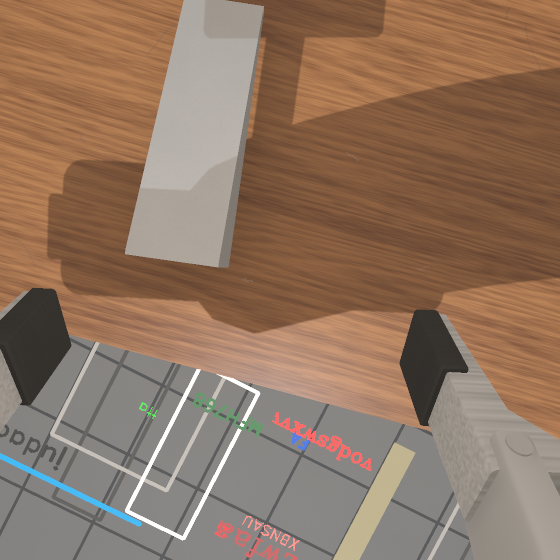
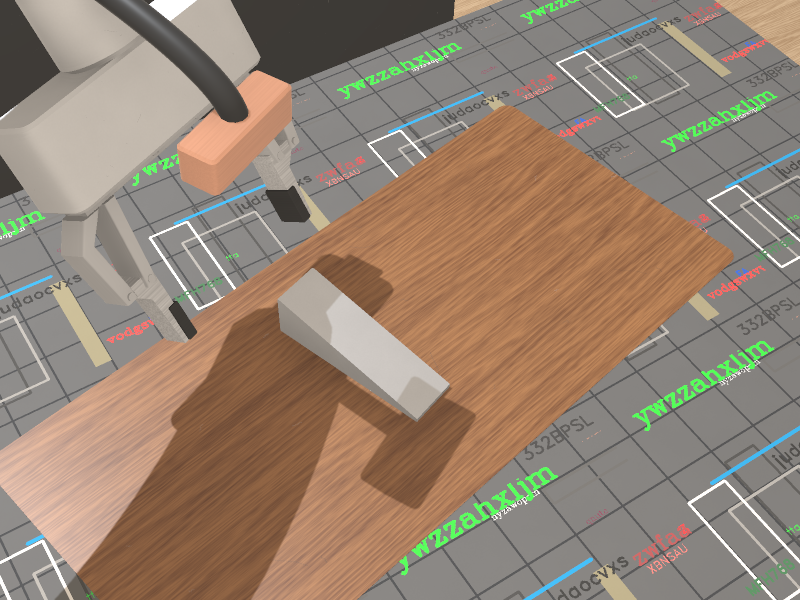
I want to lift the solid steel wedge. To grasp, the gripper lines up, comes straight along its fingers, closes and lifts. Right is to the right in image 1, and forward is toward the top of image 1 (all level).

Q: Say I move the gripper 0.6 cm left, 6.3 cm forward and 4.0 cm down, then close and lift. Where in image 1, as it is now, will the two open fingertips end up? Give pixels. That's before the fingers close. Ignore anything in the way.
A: (101, 140) and (357, 156)

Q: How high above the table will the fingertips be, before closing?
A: 1.1 cm

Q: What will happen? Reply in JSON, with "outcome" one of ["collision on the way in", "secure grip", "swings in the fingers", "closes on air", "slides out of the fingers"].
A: {"outcome": "secure grip"}

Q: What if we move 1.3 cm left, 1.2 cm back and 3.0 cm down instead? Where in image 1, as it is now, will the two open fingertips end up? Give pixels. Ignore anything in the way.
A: (71, 339) and (341, 354)

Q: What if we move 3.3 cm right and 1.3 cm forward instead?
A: (179, 272) and (519, 291)

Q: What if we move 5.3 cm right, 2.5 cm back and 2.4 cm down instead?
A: (253, 381) and (530, 395)
